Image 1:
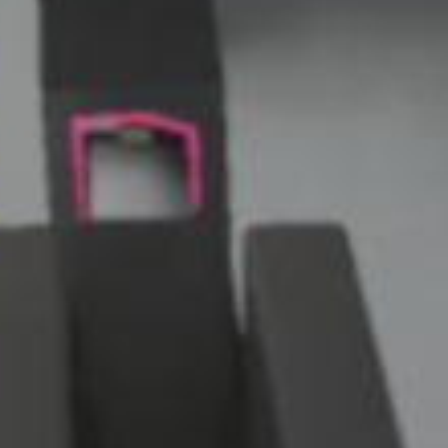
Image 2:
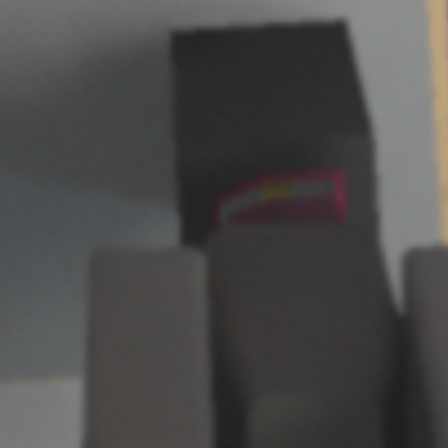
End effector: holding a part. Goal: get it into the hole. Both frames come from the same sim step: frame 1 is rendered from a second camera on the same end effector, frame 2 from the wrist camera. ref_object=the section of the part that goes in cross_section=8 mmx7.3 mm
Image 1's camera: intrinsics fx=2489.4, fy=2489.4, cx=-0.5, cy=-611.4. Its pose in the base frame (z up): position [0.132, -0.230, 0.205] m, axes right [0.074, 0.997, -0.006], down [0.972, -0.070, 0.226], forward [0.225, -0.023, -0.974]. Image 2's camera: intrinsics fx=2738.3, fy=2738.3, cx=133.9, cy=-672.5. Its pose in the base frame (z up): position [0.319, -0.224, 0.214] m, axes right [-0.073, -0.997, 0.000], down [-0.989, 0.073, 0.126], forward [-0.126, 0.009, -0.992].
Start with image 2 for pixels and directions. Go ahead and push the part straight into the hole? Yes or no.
No. Roll the part 3 deg anticlockwise, as seen from its rear end. Then push it straight in.
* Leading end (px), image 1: [137, 183]
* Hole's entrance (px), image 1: [137, 170]
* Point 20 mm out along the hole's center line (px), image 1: [152, 348]
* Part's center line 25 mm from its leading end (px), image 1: [155, 423]
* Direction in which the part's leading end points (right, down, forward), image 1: [0.01, -0.32, 0.95]
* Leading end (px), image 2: [282, 253]
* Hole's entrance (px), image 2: [280, 245]
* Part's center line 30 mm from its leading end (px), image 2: [311, 442]
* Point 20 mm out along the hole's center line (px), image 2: [296, 370]
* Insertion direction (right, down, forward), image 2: [0.00, -0.05, 1.00]
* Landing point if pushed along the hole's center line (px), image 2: [281, 244]
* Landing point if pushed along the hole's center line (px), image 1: [136, 171]
